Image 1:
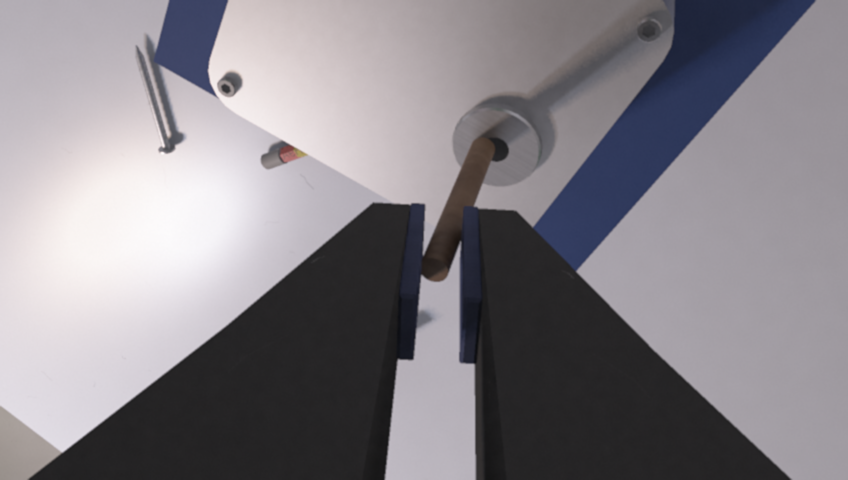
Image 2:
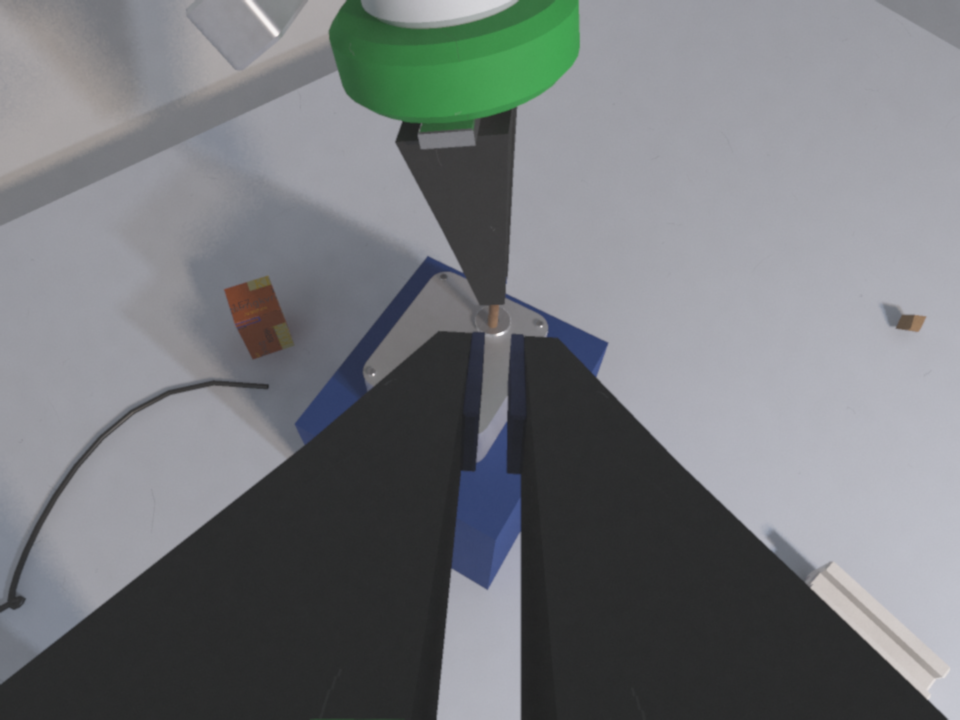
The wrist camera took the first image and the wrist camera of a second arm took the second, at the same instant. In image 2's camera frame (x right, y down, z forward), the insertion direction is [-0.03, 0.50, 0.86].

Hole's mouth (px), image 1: [495, 149]
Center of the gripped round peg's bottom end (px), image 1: [482, 148]
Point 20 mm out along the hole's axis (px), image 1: [474, 204]
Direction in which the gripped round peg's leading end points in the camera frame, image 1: [0.26, -0.59, 0.77]
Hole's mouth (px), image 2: [492, 320]
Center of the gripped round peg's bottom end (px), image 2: [492, 323]
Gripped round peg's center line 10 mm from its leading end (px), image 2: [493, 312]
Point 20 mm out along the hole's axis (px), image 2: [494, 296]
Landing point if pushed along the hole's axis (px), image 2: [492, 324]
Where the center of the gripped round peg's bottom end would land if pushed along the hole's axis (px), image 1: [483, 147]
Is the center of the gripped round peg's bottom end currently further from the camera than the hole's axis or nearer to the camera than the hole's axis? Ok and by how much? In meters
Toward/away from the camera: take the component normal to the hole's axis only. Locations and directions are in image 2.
Nearer, 0.002 m
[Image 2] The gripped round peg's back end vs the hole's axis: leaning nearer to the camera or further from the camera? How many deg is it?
0°
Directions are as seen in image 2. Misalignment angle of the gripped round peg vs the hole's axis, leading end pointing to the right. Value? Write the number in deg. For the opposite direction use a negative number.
0
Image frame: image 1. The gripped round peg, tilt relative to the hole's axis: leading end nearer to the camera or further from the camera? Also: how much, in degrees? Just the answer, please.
0°
